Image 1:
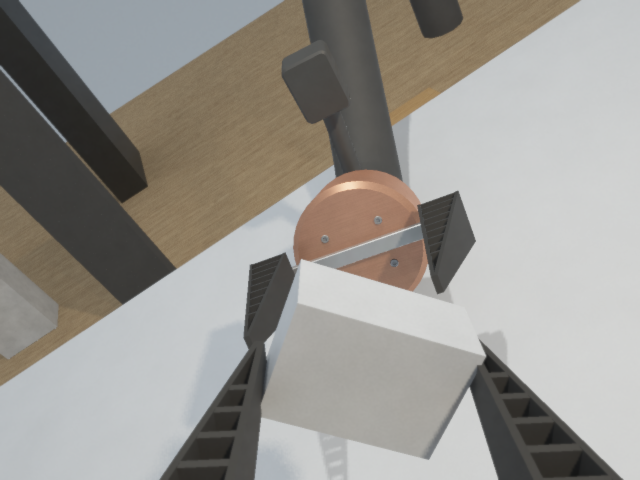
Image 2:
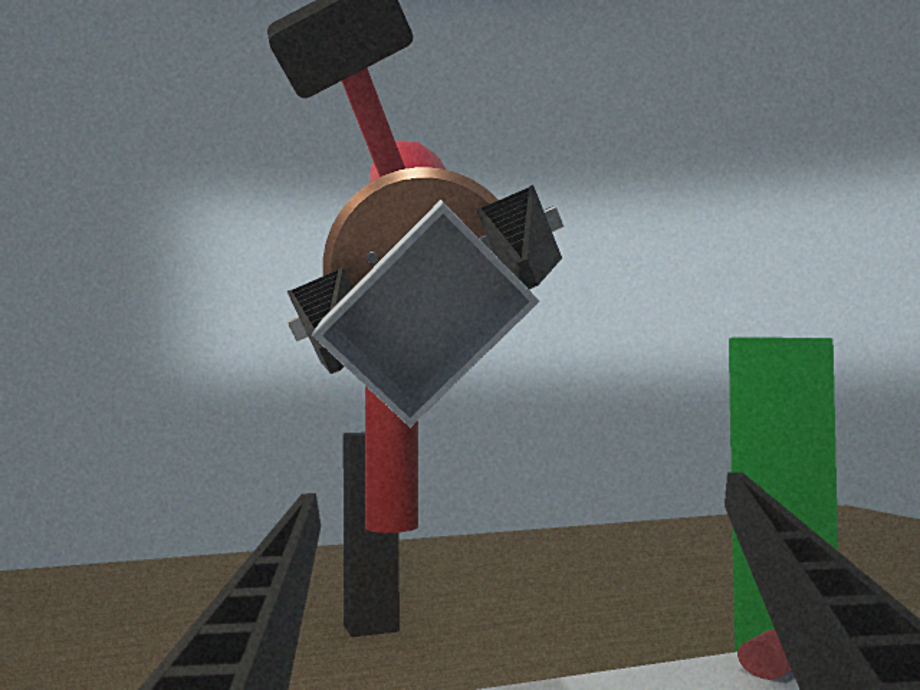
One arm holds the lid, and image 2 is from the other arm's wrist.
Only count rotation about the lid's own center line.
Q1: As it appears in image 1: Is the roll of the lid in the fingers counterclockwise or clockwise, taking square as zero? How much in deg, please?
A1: Clockwise, 22 degrees
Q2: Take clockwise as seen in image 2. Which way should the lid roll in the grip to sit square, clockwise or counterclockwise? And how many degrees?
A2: Clockwise, 22 degrees
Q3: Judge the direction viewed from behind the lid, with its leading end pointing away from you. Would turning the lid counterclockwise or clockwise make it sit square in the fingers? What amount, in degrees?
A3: Counterclockwise, 22 degrees
